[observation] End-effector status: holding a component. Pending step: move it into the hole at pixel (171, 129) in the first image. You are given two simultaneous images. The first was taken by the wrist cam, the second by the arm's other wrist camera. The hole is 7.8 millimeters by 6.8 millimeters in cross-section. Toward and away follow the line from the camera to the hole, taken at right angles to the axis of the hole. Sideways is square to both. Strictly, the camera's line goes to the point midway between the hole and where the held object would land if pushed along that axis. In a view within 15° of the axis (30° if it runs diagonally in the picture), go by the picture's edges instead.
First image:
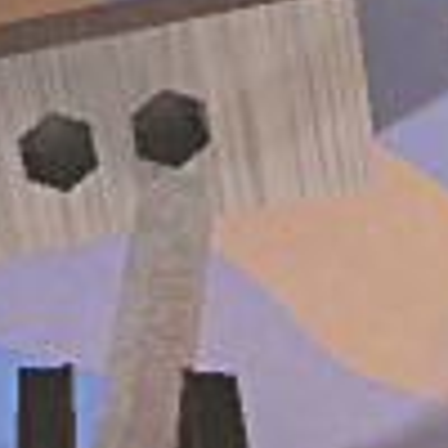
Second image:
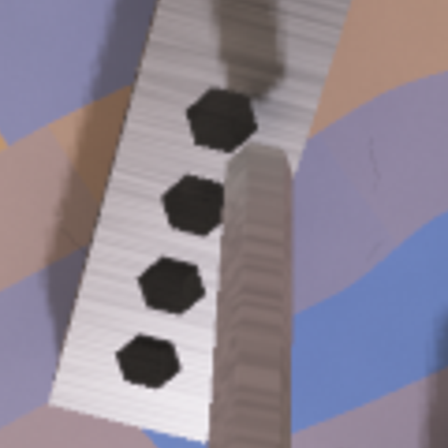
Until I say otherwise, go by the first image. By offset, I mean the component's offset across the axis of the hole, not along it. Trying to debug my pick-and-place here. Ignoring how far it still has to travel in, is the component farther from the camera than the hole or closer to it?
Farther
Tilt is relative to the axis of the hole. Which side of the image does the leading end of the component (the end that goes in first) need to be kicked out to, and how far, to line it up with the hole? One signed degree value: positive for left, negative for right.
12.3°
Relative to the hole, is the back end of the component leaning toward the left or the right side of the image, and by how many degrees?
Toward the left side, 12.3 degrees
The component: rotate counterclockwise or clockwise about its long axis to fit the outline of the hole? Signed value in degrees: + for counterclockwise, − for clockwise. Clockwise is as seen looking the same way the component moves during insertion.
-2.1
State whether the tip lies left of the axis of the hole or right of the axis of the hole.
left
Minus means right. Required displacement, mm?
-2 mm
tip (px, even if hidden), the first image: (176, 201)
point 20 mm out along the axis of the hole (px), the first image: (204, 210)
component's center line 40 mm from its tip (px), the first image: (141, 427)
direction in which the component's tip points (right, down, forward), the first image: [0.05, -0.55, 0.83]
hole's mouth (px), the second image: (221, 120)
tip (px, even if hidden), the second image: (259, 166)
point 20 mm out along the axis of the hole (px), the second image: (218, 209)
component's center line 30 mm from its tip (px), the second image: (251, 383)
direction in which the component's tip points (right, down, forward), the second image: [0.04, -0.52, 0.85]
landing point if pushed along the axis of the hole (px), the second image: (259, 140)
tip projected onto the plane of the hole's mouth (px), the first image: (167, 176)
